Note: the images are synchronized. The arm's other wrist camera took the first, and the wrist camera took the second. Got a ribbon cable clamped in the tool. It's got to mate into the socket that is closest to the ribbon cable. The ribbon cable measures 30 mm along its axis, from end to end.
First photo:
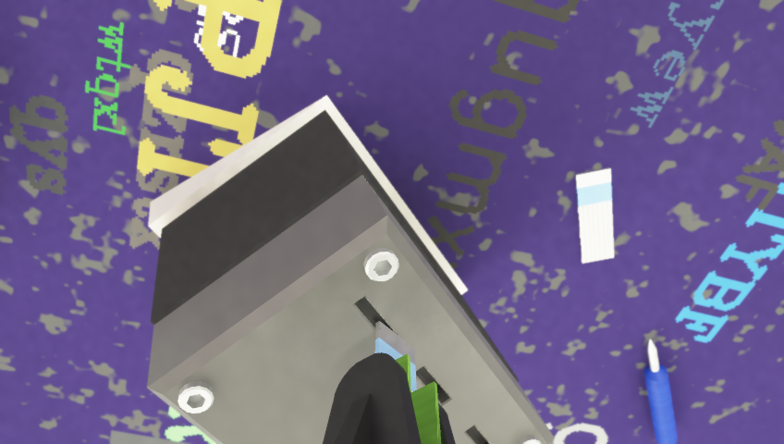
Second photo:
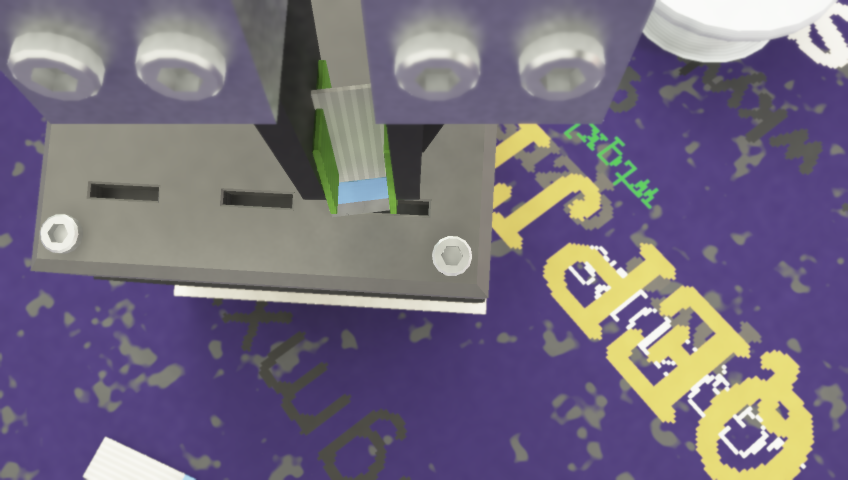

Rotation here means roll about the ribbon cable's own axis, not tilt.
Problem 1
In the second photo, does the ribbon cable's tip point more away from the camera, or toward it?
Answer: away
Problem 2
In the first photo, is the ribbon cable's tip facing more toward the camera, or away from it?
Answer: away
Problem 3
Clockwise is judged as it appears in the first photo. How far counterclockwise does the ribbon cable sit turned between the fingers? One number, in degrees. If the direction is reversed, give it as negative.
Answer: +8
